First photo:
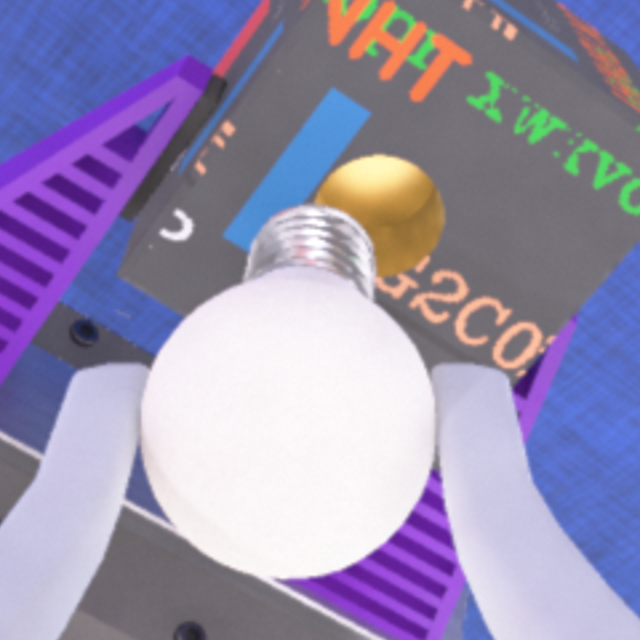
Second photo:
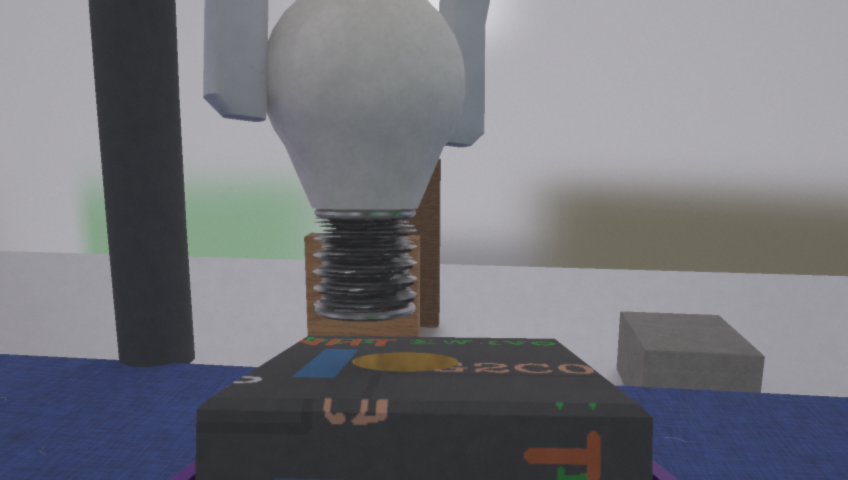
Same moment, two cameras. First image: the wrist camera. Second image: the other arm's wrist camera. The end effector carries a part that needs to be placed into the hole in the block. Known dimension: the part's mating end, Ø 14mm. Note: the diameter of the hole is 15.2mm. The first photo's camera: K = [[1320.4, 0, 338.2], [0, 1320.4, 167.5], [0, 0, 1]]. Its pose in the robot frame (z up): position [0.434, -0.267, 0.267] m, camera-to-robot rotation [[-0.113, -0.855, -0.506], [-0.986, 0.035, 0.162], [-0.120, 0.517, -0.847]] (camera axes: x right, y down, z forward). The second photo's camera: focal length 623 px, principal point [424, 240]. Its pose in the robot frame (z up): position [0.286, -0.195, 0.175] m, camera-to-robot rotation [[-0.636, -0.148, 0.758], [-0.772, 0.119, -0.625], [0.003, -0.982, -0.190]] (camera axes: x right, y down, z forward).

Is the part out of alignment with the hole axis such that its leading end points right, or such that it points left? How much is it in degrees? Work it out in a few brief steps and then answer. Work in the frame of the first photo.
Leading end at [313, 257]
30 mm back along its center line: [289, 422]
If it were straight, that would be at [307, 402]
The difference has a component of 19.4 px left
At about 11.19 px/mm, that's 19.4 / 11.19 = 1.7 mm
Its tail end leans asin(1.7 / 30) = 3° that way, so its leading end points right
Final answer: right, 3°
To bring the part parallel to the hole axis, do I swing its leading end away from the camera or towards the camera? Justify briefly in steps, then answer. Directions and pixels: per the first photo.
If it were straight, the part would be seen about 25° from end-on
It's seen about 30° from end-on
Its tail end leans 30 - 25 = 5° away from the camera, so its leading end points towards the camera
Final answer: away
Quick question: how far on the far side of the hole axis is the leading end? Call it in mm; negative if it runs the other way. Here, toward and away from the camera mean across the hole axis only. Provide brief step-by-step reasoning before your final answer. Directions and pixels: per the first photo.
The first photo: leading end at [313, 257], hole at [378, 217]
The second photo: leading end at [365, 312], hole at [405, 361]
Let g be the gap along the axis, d the offset away from the first photo's camera, and s the offset to the right in the first photo
s ≈ -7.3 mm
In the first photo it looks 3.8 mm out along the axis: 0.4 g + 0.91 d + 0.05 s = 3.8
In the second photo it looks 6.5 mm out along the axis: 0.98 g - 0.15 d + 0.09 s = 6.5
Solving: g = 7.5 mm, d = 1.3 mm
Final answer: +1.3
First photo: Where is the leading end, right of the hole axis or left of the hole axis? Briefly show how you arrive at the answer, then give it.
Leading end at [313, 257], hole at [378, 217]
Gap along the axis ≈ 7.5 mm
Pushed straight in, it lands at [314, 229]
Its miss has a component of 63.6 px left
Scale that way ≈ 8.68 px/mm
Offset = 63.6 / 8.68 = 7.3 mm
Final answer: left
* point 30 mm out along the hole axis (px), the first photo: [387, 346]
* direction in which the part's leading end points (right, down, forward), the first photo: [0.06, -0.44, 0.90]
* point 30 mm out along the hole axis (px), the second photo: [407, 152]
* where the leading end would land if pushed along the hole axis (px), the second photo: [365, 367]
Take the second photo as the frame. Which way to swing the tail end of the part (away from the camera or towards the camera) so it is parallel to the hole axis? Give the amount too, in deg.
away, 5°
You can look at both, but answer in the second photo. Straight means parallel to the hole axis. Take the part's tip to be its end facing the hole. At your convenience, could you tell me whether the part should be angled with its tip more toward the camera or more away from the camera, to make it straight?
Toward
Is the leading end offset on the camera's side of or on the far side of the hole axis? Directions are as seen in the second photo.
camera's side
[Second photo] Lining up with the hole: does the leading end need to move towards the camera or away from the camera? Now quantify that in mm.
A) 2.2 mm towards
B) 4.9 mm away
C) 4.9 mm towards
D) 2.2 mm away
B
